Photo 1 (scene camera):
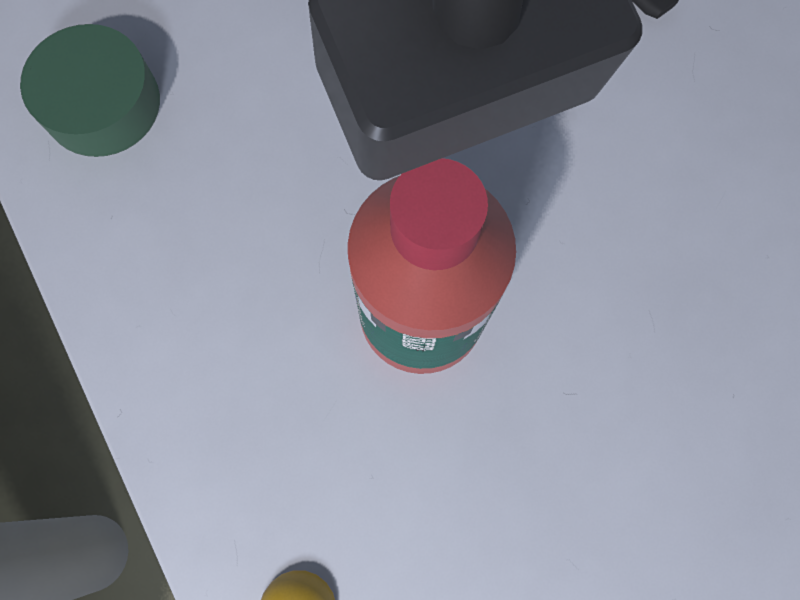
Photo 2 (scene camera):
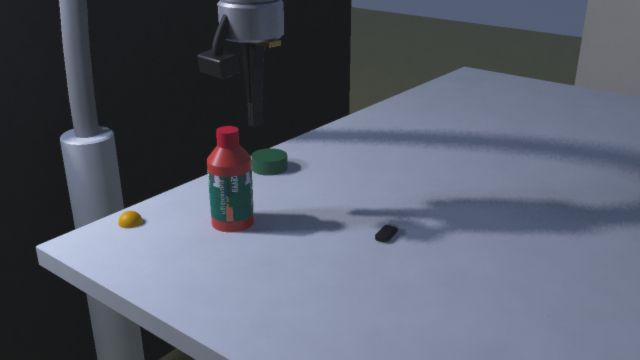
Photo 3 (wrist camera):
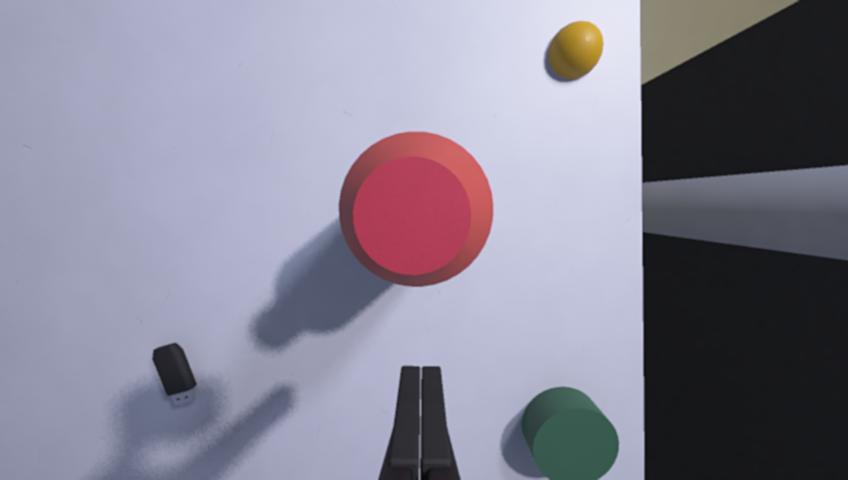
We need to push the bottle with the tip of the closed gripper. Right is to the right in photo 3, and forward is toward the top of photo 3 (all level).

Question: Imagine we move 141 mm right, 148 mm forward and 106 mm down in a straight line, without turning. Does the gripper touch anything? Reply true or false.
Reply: false
